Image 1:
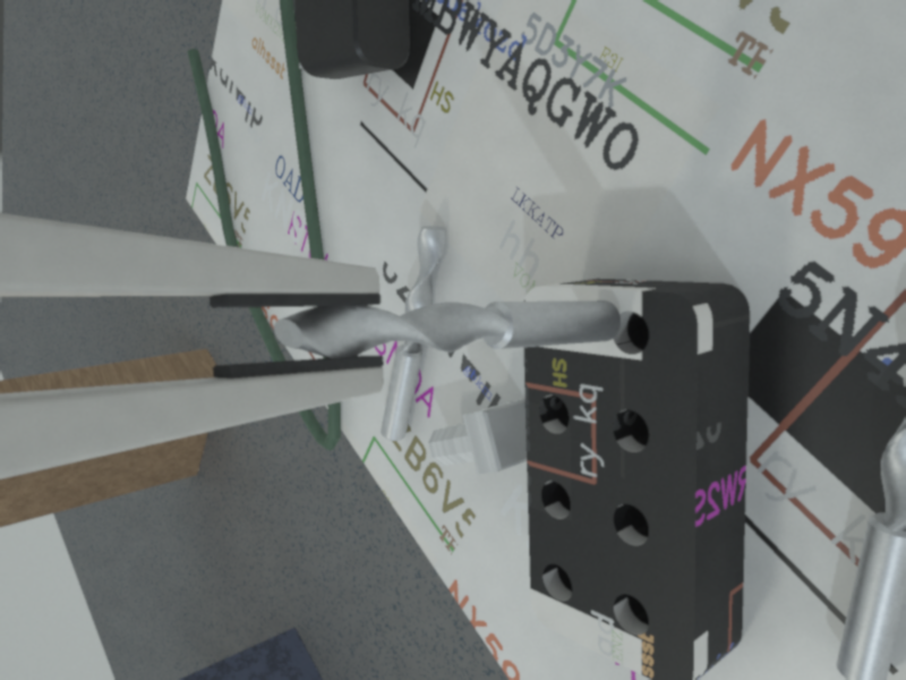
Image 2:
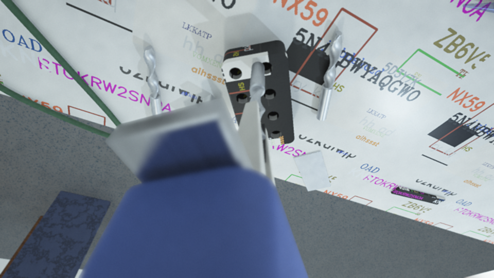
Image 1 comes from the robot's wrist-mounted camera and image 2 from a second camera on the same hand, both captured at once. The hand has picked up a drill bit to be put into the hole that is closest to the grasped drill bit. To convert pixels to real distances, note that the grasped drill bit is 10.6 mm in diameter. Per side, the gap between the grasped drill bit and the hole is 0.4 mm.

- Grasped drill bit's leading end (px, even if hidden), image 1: (606, 320)
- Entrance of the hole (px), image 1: (630, 333)
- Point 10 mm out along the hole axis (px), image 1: (606, 338)
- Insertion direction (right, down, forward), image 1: [0.74, -0.14, 0.66]
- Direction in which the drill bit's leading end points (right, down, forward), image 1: [0.75, -0.04, 0.66]
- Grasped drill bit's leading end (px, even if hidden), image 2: (257, 67)
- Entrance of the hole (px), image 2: (265, 68)
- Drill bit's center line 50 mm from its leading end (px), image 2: (257, 97)
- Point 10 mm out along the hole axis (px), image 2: (266, 74)
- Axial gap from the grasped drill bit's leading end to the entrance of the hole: 1.8 mm
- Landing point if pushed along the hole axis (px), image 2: (257, 66)
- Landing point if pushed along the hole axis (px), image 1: (610, 320)
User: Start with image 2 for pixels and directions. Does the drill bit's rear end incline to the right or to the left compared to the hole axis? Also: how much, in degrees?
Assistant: Left, 1.2°
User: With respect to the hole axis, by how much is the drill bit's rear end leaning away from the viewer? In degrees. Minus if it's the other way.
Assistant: -5.5
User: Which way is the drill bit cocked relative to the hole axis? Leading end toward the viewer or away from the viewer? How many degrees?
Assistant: Away, 5.5°
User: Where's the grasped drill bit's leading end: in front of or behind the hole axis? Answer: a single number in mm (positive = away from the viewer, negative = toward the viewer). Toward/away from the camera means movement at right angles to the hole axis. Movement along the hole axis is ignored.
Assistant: -2.2
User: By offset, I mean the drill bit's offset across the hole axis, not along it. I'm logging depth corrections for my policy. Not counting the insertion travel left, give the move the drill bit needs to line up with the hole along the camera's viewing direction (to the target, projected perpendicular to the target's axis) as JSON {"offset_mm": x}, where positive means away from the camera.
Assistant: {"offset_mm": 2.2}
